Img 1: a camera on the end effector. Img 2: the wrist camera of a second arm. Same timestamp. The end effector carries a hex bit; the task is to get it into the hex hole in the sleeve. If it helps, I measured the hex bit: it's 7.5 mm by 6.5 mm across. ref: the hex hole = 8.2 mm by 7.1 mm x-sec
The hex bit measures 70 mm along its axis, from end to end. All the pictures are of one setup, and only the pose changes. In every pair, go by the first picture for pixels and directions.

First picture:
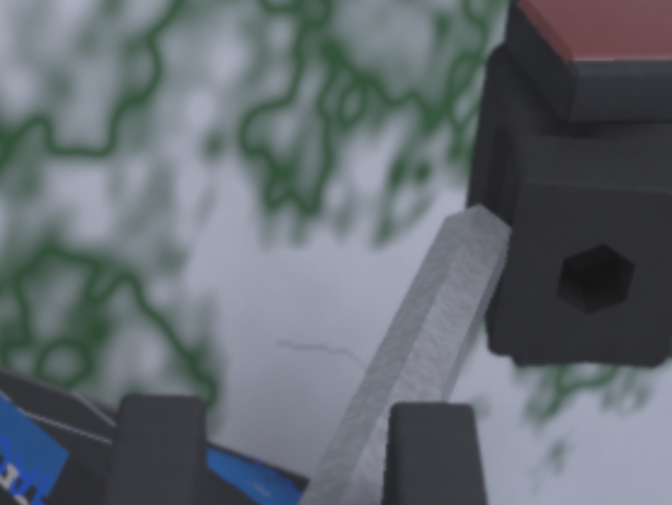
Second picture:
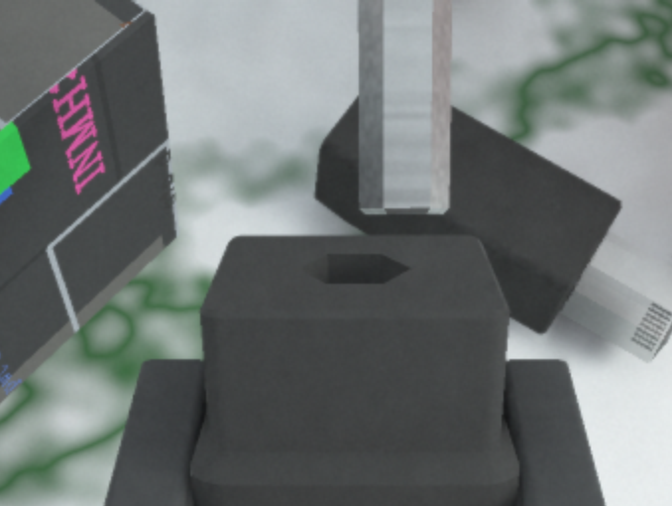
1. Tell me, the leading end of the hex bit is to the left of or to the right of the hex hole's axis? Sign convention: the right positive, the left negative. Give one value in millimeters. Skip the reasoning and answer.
-10.8
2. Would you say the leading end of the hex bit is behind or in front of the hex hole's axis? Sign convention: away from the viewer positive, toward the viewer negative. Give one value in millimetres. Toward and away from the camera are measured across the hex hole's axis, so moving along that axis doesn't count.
-7.7
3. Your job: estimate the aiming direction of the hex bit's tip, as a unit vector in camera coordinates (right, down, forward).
[0.31, -0.65, 0.69]

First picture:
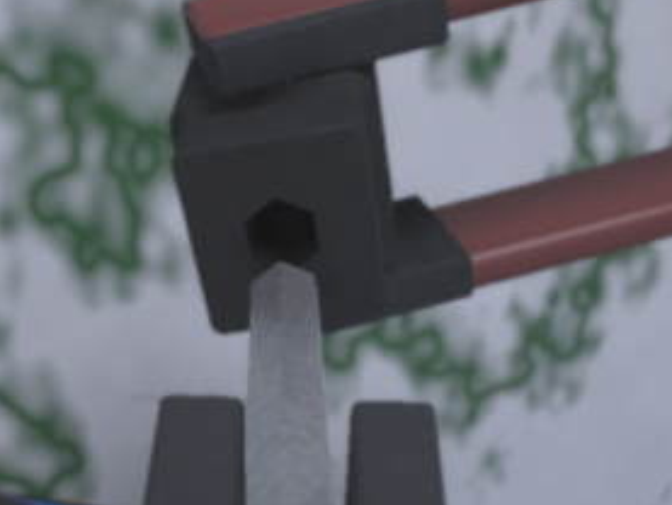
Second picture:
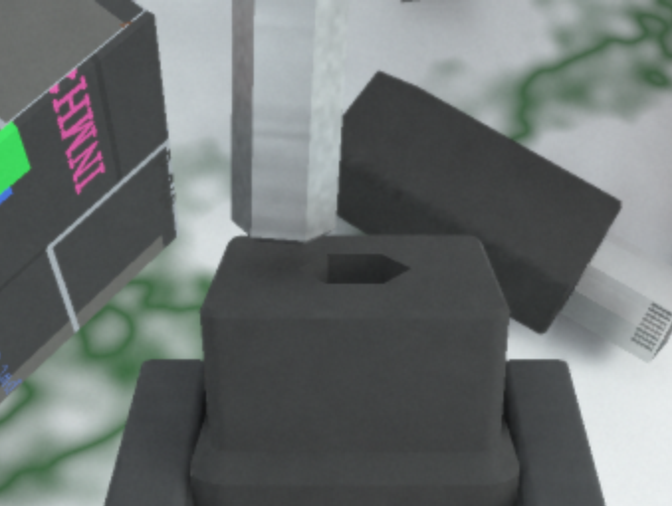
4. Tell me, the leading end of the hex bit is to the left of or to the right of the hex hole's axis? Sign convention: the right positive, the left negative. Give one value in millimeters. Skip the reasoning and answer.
0.9
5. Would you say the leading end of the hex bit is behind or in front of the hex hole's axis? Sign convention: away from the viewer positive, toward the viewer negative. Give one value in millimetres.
5.1
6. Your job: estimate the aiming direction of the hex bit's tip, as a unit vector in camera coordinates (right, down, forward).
[-0.02, -0.56, 0.83]

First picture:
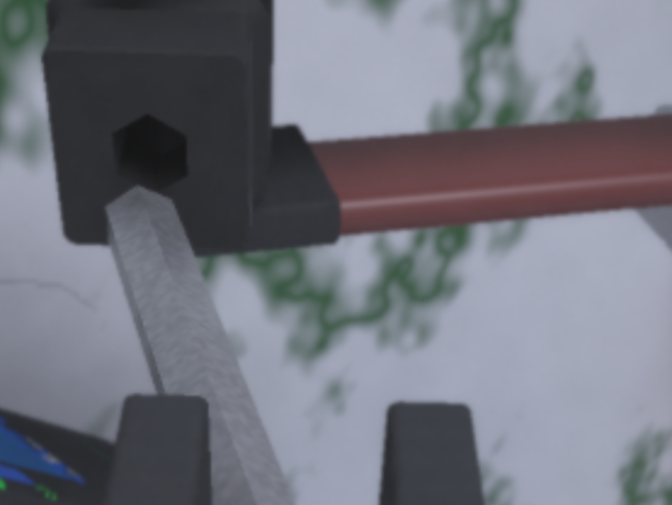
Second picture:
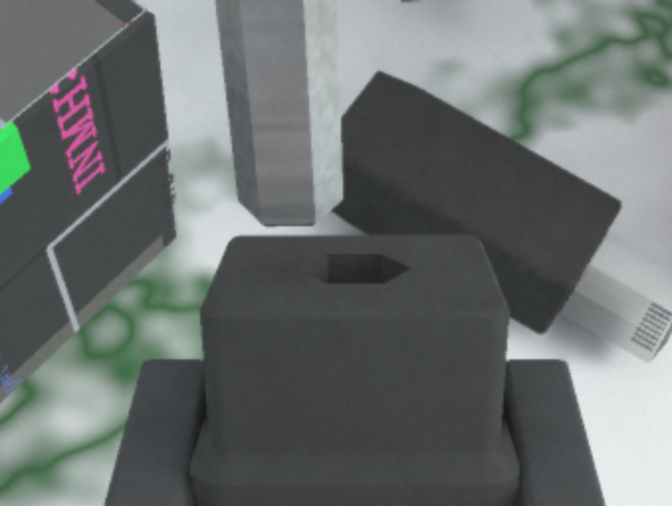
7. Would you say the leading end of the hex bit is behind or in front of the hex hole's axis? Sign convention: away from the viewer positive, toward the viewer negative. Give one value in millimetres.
4.6
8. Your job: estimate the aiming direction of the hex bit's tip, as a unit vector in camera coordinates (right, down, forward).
[-0.27, -0.69, 0.68]
